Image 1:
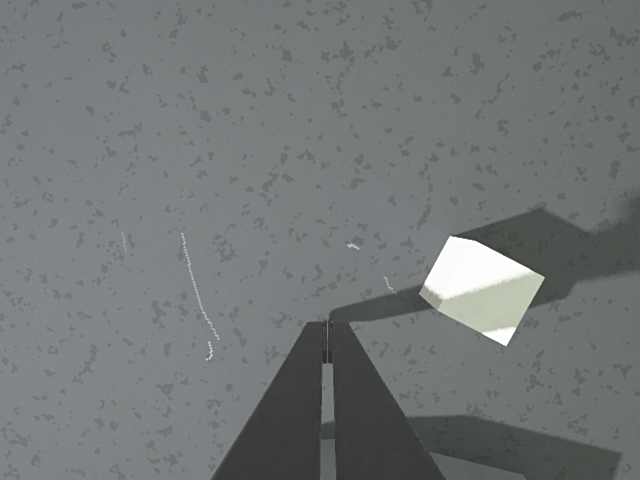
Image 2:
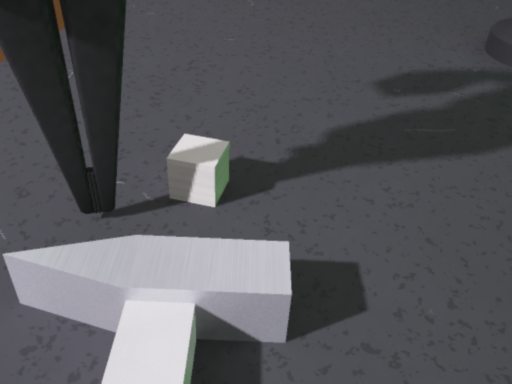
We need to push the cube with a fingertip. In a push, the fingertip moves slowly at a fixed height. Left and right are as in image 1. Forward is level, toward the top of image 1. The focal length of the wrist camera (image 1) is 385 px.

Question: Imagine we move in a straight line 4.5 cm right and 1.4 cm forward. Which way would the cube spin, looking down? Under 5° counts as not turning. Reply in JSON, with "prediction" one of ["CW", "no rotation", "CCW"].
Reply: {"prediction": "no rotation"}
